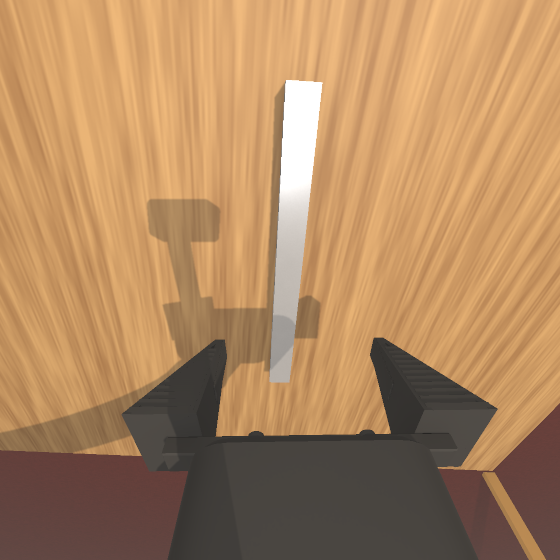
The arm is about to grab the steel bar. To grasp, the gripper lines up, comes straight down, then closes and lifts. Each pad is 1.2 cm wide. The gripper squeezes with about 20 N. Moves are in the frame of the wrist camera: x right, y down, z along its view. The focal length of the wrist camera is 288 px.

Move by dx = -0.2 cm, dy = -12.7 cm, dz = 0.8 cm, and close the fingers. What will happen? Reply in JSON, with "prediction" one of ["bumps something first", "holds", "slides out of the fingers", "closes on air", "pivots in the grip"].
{"prediction": "pivots in the grip"}

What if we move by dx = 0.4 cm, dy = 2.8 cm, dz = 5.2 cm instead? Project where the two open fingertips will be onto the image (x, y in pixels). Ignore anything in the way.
(246, 372) and (352, 370)

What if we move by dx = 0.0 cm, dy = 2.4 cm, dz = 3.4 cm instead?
(236, 374) and (353, 373)
